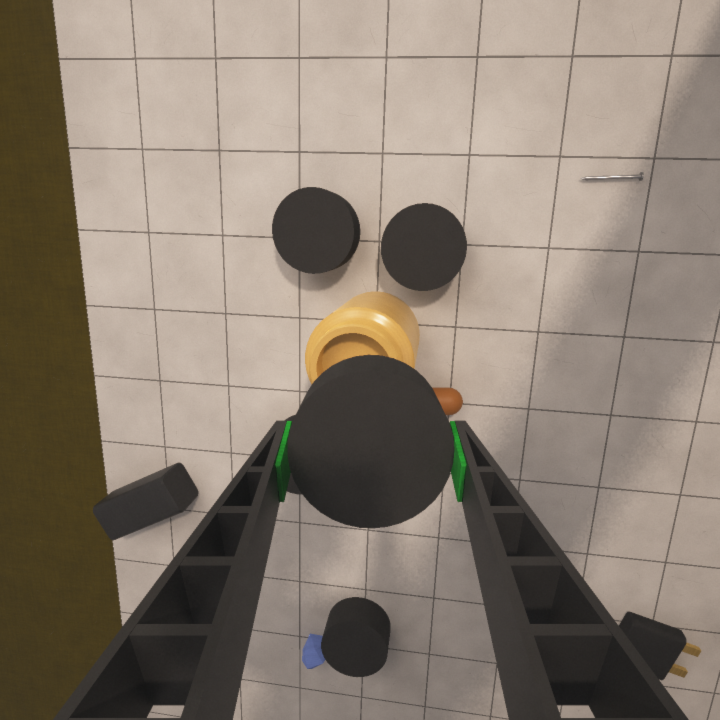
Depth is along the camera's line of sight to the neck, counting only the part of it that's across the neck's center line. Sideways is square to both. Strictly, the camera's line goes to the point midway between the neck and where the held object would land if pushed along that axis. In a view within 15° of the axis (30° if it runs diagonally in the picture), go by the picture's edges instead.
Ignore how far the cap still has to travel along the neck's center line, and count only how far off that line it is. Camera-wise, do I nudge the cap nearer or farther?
farther
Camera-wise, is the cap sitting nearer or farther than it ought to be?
nearer
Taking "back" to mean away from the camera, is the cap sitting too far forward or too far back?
too far forward
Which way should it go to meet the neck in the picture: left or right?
Left
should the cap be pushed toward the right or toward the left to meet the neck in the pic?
toward the left
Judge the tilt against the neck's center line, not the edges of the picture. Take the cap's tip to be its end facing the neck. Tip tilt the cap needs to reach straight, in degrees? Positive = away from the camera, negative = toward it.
-6°
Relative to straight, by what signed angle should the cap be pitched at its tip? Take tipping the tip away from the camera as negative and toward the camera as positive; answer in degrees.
+6°
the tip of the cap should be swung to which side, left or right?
right
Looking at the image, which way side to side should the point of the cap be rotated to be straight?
Right
